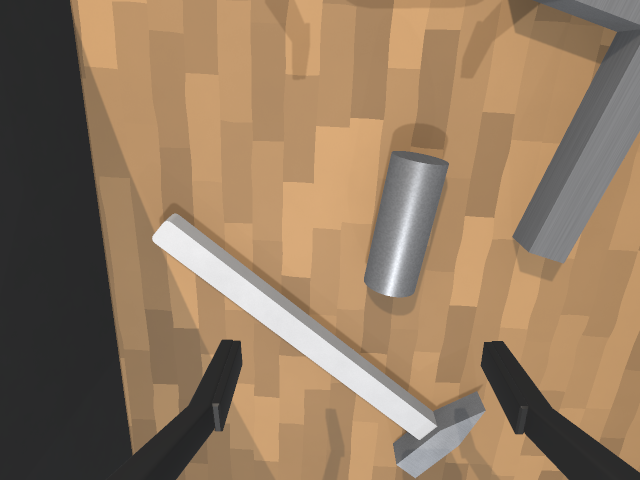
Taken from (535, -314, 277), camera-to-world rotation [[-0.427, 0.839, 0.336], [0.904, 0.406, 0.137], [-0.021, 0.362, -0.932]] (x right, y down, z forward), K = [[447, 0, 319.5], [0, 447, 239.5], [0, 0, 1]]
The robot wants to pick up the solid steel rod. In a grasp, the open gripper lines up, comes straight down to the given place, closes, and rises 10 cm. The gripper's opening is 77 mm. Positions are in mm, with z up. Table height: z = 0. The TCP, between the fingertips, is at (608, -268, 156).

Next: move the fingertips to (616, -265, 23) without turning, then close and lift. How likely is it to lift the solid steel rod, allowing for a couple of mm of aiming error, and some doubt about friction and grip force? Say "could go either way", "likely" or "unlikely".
unlikely

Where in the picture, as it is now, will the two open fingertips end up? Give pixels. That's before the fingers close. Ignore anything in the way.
(280, 232) and (407, 232)

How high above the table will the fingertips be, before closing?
23 mm

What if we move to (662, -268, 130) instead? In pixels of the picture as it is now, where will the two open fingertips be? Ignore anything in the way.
(205, 412) and (390, 414)

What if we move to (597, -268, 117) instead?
(270, 272) and (466, 272)

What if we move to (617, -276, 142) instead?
(219, 337) and (435, 338)

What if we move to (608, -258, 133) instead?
(276, 323) and (483, 324)
